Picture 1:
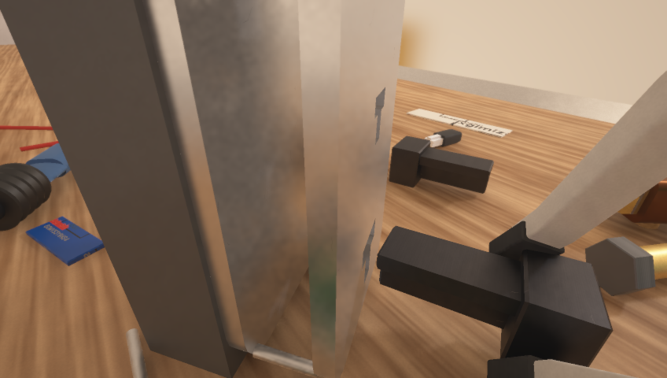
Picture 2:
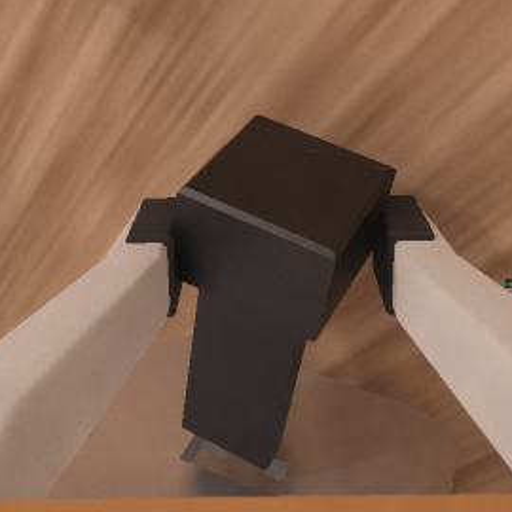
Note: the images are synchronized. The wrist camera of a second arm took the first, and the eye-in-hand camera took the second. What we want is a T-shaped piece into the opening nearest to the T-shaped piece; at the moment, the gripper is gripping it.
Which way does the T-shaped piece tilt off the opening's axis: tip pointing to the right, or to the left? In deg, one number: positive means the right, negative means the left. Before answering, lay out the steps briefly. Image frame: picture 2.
Tip at [244, 417]
50 mm back along its center line: [275, 263]
If it were straight, that would be at [238, 250]
The difference has a component of 36.2 px to the right
At about 5.03 px/mm, that's 36.2 / 5.03 = 7.2 mm
Its tail end leans asin(7.2 / 50) = 8° that way, so its tip points to the left
Answer: -8
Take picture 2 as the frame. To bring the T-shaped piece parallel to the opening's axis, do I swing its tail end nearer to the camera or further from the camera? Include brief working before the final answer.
If it were straight, the T-shaped piece would be seen about 40° from end-on
It's seen about 37° from end-on
Its tail end leans 40 - 37 = 3° nearer to the camera, so its tip points further from the camera
Answer: Further
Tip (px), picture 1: [383, 258]
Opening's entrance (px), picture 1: [368, 256]
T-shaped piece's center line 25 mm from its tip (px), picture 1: [443, 278]
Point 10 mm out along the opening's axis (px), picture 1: [391, 261]
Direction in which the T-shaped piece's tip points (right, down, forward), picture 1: [-0.89, -0.23, 0.39]
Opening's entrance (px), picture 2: [248, 438]
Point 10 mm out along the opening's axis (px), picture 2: [247, 410]
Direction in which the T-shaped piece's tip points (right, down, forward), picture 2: [-0.14, 0.76, 0.63]
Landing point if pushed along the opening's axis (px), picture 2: [245, 435]
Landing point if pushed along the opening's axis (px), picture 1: [368, 255]
